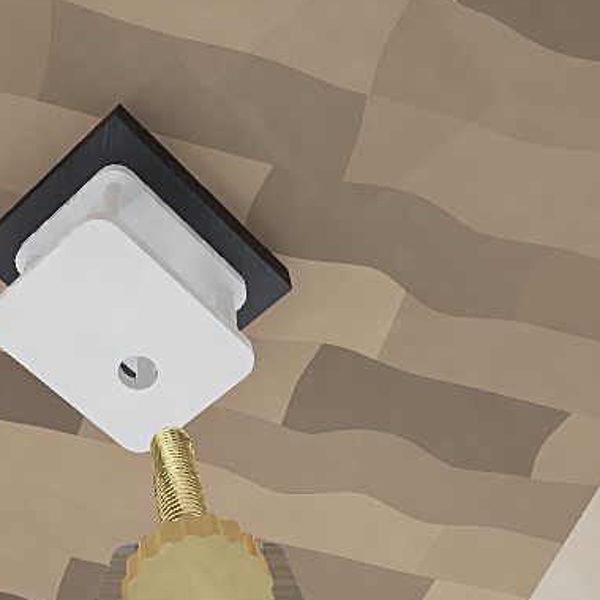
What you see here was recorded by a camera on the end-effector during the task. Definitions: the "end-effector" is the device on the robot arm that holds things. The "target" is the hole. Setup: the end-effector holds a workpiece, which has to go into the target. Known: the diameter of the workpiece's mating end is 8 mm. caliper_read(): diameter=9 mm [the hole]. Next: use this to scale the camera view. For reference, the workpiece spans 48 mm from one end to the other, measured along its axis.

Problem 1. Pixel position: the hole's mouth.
(137, 372)
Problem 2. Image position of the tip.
(170, 446)
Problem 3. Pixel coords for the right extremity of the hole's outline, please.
(157, 374)
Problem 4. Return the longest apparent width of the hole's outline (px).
41 px
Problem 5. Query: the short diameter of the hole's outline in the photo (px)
34 px
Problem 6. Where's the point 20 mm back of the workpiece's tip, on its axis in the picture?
(180, 497)
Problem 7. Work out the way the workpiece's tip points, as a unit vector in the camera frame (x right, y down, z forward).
[-0.11, -0.10, 0.99]
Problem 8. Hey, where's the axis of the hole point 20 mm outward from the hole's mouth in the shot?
(129, 431)
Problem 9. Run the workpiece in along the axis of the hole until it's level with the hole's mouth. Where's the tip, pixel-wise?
(175, 364)
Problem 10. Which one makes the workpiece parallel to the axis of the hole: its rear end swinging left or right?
left
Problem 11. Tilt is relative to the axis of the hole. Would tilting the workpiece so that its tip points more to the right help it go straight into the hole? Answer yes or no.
yes
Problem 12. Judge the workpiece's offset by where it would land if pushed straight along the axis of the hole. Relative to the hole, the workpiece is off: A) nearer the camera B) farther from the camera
A
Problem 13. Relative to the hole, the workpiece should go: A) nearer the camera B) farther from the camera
B
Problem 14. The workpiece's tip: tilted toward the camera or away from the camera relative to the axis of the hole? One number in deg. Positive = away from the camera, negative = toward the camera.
17
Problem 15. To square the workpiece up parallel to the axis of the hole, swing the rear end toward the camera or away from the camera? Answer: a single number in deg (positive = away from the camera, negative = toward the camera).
17
